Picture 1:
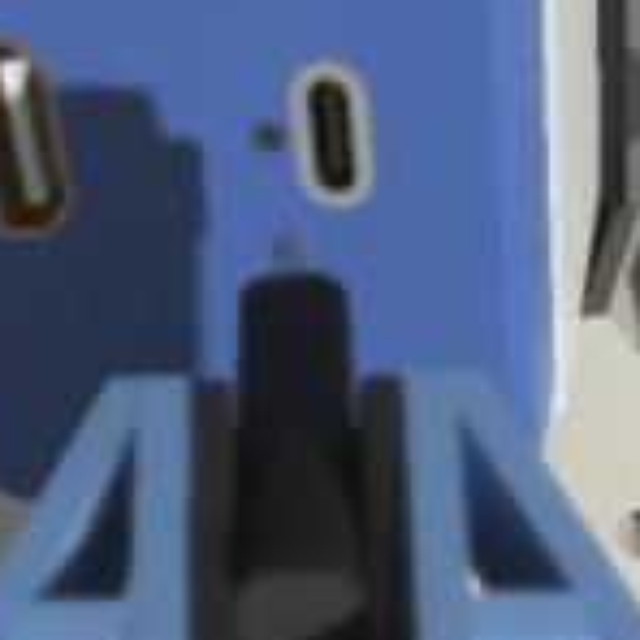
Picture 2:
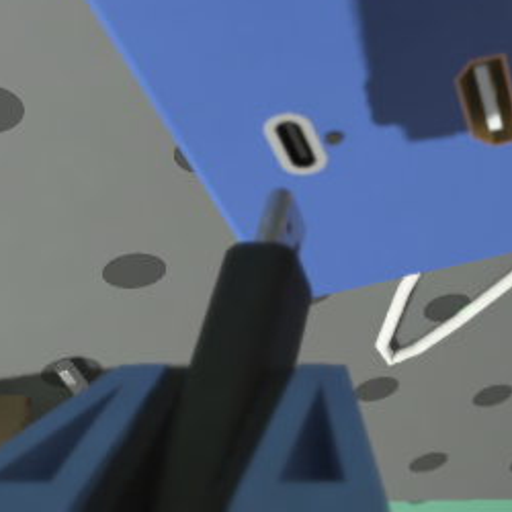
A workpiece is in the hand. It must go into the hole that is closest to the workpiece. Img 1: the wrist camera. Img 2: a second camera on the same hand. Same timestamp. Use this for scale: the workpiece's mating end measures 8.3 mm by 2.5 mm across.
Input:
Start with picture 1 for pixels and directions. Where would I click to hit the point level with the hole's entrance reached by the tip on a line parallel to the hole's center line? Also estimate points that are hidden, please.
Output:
[326, 188]

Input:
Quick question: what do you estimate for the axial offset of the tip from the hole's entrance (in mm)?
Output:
12

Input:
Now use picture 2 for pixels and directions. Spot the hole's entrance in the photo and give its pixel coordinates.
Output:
[296, 144]

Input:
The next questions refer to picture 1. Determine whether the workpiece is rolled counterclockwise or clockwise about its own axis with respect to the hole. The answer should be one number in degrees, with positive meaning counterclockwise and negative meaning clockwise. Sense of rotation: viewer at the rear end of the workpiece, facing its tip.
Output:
-5

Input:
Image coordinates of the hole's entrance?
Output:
[331, 136]

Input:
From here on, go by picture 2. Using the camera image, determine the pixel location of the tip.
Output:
[288, 210]

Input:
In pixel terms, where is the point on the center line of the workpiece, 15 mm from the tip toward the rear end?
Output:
[250, 346]

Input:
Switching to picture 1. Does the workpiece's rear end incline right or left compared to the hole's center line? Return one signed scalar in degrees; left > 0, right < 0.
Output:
-11

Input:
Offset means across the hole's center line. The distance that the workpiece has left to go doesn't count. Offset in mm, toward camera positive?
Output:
-4 mm

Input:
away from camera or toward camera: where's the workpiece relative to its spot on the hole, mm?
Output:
away from camera, 4 mm

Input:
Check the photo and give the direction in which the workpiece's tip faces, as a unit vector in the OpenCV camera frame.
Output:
[0.04, -0.62, 0.78]

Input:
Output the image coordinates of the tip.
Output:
[293, 283]

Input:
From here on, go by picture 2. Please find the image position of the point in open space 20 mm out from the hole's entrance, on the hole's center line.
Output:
[291, 297]

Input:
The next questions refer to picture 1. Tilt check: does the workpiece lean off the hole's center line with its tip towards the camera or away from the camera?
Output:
away

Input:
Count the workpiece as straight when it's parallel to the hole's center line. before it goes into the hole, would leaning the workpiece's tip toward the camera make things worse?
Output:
no

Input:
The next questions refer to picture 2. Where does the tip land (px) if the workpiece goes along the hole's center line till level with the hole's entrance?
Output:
[291, 121]

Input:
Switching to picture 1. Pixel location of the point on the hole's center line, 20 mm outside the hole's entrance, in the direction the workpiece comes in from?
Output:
[273, 296]

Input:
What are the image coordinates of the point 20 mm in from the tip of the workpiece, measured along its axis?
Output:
[297, 469]
